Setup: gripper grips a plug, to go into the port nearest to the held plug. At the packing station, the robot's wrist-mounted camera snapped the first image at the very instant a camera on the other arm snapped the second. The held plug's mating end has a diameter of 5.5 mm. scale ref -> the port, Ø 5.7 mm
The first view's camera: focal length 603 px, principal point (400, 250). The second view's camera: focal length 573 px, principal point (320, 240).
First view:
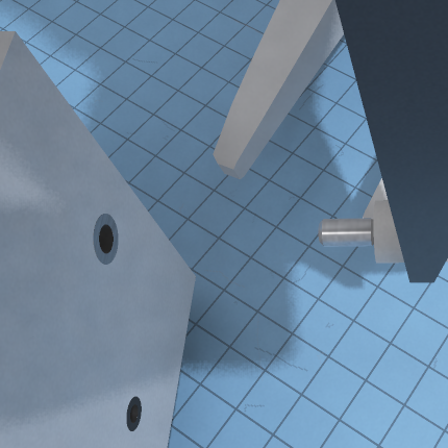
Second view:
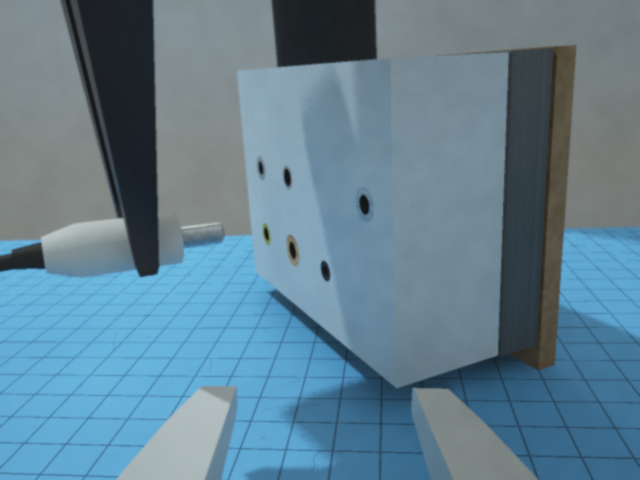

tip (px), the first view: (319, 232)
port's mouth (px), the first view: (106, 239)
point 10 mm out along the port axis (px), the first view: (157, 239)
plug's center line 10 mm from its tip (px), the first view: (370, 232)
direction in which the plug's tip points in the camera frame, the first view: [-1.00, 0.02, 0.04]
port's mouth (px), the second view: (364, 204)
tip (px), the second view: (222, 232)
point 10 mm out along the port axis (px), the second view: (332, 210)
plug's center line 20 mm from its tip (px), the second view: (138, 242)
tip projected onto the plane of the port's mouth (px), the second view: (367, 207)
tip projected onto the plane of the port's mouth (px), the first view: (108, 232)

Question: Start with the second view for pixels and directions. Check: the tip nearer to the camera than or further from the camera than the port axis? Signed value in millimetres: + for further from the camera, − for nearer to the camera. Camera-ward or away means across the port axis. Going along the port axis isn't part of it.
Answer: -1.4

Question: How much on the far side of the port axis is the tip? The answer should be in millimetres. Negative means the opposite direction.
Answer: -1.4

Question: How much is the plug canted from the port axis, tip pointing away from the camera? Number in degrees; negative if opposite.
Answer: 1

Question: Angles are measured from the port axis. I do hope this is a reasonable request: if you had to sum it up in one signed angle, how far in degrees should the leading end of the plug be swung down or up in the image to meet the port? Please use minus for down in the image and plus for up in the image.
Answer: +2°

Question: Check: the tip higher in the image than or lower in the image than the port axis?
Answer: lower

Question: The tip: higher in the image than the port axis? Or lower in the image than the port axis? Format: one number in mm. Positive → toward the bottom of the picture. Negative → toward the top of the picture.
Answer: 0.8
